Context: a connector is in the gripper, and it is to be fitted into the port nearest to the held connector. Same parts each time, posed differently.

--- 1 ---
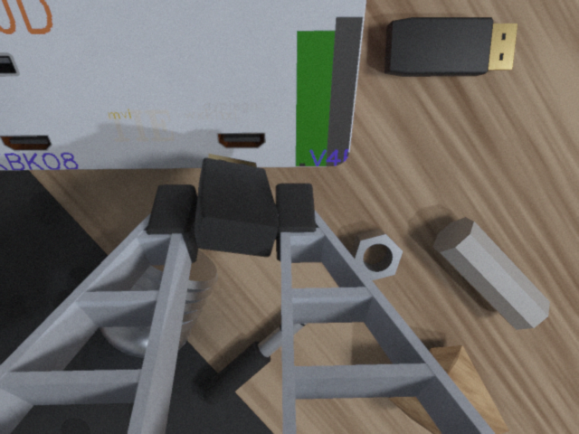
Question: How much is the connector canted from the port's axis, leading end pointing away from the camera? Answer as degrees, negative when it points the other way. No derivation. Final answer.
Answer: +11
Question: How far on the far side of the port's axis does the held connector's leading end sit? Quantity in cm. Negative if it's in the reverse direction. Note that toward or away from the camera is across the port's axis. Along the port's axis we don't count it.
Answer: +0.28
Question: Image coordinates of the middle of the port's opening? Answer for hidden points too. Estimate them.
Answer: (241, 140)
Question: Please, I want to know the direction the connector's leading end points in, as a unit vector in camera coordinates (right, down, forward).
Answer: [-0.16, -0.48, 0.86]

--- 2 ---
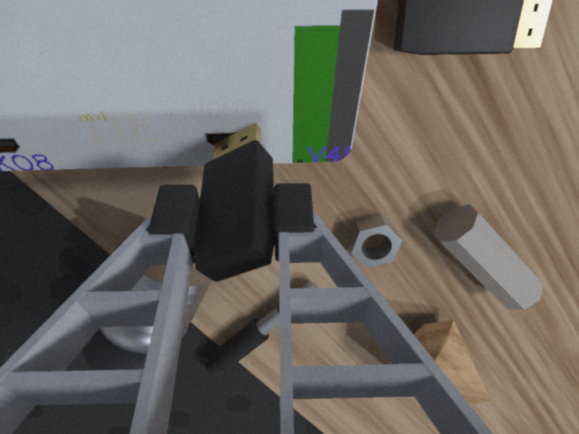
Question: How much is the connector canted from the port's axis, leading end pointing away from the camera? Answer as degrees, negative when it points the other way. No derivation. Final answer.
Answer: 0
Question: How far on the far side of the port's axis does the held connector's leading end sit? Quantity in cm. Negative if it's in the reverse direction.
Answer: -0.10
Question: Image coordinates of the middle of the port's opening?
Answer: (232, 139)
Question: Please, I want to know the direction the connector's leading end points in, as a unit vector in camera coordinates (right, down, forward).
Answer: [-0.04, -0.79, 0.61]

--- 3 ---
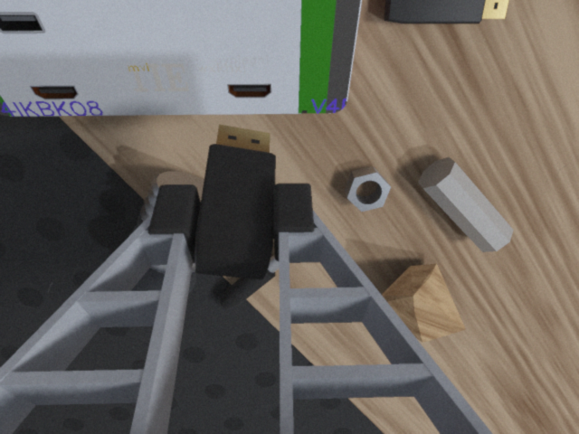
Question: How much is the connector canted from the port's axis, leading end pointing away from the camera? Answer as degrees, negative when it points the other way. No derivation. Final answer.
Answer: -5
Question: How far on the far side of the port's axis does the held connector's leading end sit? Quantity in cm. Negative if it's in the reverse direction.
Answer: -0.85
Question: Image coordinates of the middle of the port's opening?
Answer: (249, 91)
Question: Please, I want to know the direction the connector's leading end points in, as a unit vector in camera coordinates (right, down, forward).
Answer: [0.00, -0.84, 0.55]
